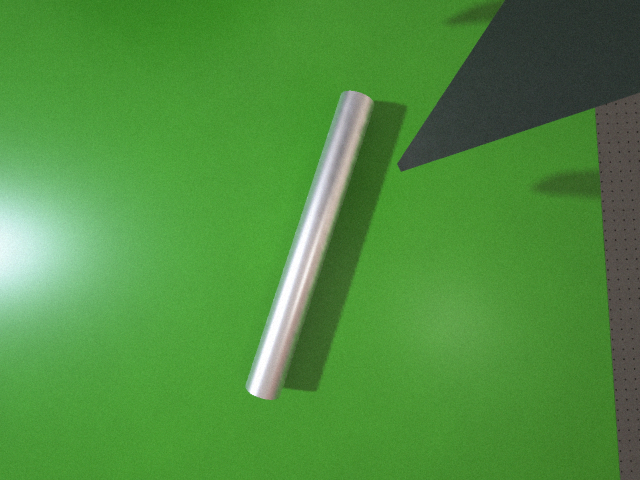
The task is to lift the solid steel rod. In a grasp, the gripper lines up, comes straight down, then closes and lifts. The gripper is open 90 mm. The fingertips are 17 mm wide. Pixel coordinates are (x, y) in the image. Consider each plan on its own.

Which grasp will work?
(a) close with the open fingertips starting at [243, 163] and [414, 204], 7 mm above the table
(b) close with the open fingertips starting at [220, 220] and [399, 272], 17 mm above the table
(a)
